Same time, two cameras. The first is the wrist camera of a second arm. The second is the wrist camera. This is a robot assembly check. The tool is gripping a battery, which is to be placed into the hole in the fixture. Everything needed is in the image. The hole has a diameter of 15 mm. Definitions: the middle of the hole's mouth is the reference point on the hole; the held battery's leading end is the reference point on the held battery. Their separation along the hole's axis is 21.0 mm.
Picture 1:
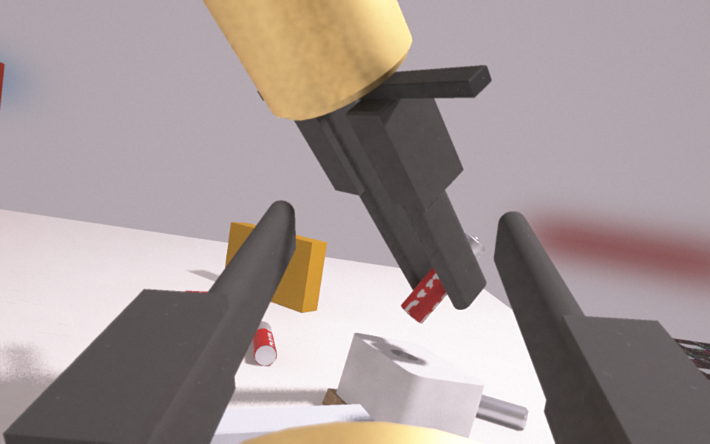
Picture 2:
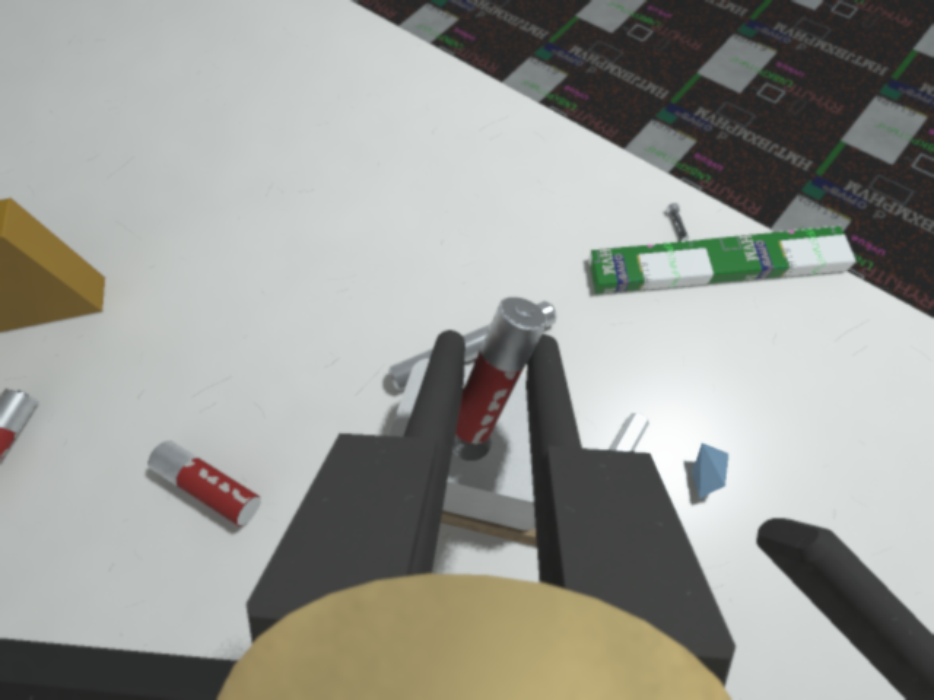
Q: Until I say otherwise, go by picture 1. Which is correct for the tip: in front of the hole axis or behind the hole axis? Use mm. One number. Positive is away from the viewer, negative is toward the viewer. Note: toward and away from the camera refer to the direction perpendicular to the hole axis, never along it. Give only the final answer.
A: -3.4
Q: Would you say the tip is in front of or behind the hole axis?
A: in front
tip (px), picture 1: [410, 315]
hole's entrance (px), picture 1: [404, 354]
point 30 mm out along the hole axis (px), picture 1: [421, 299]
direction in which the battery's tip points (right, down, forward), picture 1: [-0.65, 0.76, 0.04]
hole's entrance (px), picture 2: [471, 442]
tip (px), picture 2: [470, 427]
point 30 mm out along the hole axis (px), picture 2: [470, 402]
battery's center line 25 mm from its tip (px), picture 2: [494, 374]
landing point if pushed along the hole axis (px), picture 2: [470, 452]
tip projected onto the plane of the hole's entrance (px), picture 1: [398, 354]
